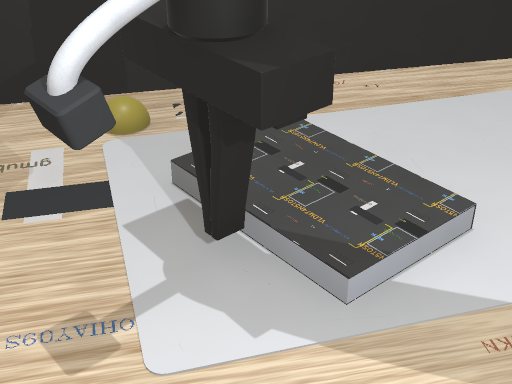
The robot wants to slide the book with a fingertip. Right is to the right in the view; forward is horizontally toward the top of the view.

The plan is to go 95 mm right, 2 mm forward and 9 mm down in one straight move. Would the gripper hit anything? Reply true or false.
true
